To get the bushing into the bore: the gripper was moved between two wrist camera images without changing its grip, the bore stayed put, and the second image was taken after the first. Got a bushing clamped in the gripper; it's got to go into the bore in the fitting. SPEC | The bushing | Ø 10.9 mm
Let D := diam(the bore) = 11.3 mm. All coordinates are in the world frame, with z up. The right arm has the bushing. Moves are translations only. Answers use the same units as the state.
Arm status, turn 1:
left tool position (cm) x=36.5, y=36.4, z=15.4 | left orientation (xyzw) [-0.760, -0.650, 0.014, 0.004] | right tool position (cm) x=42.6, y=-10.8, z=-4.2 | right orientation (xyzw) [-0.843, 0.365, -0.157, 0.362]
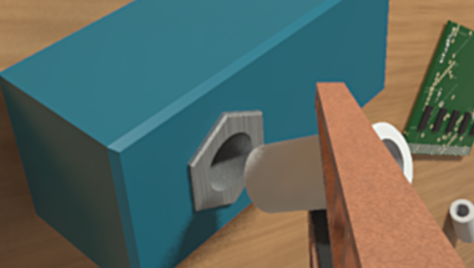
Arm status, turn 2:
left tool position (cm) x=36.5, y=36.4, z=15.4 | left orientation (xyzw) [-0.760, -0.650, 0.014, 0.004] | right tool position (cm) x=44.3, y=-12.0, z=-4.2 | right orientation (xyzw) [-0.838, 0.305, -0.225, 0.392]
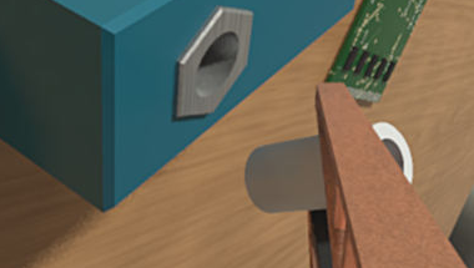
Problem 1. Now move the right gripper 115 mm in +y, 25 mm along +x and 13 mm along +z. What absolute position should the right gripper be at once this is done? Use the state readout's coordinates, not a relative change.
x=46.8, y=-0.5, z=-2.9
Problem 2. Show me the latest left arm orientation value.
[-0.760, -0.650, 0.014, 0.004]
